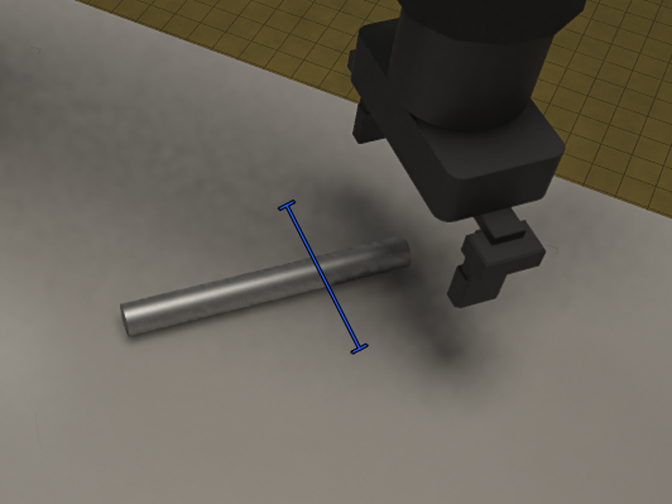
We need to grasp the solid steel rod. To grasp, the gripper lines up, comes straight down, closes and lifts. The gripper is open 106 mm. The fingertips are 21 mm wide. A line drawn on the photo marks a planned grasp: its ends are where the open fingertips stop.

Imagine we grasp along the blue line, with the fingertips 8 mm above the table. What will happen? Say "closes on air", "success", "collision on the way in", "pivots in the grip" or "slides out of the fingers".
success
